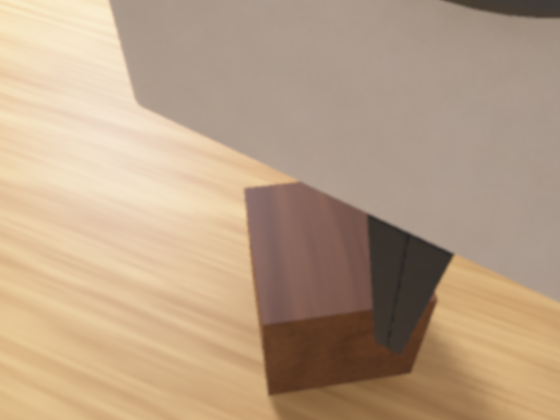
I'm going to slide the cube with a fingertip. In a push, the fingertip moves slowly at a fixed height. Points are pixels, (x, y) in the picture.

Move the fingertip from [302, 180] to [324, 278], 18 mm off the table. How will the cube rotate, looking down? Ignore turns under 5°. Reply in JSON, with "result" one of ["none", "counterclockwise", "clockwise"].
{"result": "none"}
